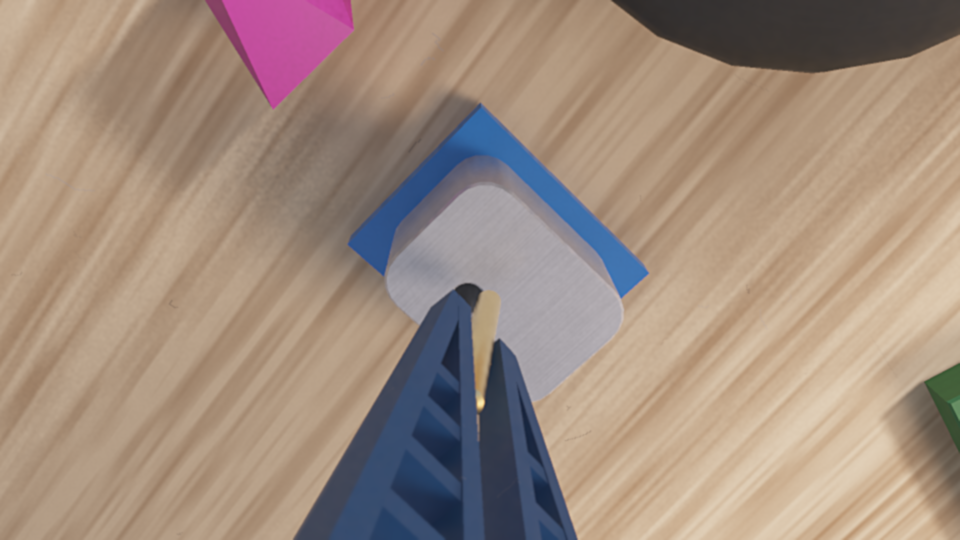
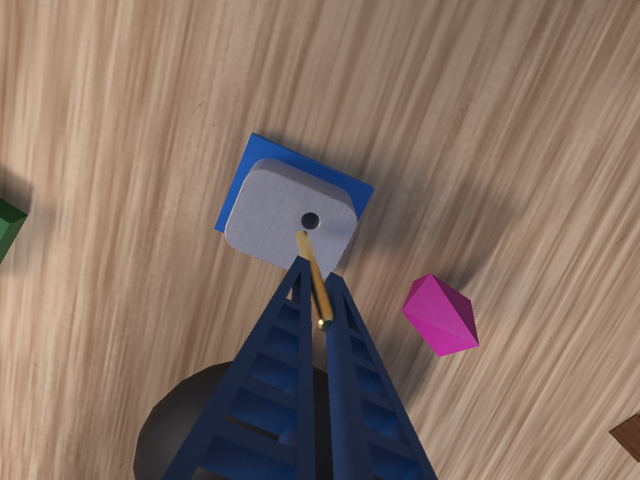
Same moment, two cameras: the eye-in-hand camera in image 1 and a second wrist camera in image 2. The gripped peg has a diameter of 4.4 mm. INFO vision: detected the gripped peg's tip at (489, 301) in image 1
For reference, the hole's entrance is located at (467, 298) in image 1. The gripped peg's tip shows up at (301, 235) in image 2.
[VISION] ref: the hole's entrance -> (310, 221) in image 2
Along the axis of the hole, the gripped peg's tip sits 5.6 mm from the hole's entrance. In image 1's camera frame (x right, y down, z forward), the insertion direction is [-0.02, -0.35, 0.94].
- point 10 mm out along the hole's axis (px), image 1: (468, 320)
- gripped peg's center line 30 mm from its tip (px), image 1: (477, 352)
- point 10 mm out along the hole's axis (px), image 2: (310, 231)
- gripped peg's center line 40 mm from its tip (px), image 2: (321, 302)
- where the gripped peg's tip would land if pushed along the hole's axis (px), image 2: (302, 230)
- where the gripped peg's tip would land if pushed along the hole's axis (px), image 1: (488, 289)
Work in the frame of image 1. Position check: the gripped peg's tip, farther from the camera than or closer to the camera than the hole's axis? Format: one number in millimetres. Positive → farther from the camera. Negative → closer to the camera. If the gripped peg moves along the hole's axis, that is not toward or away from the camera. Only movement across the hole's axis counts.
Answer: -1.6
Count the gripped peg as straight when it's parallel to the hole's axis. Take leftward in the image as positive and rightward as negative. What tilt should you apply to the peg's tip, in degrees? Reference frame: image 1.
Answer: 4.9°
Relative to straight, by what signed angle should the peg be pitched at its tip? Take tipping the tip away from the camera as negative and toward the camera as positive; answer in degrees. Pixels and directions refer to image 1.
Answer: +8.1°
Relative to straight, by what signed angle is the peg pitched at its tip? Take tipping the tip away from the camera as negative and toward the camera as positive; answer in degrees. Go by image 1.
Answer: -8.1°
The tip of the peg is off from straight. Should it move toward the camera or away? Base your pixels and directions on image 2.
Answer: away
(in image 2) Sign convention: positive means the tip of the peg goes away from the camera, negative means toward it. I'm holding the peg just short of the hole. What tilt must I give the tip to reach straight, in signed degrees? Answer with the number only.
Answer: 5.3
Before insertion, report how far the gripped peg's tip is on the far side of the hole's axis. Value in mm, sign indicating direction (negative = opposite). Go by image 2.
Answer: 3.1
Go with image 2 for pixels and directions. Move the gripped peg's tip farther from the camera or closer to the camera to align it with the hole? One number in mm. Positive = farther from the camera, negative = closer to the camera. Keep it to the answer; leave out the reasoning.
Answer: -3.1
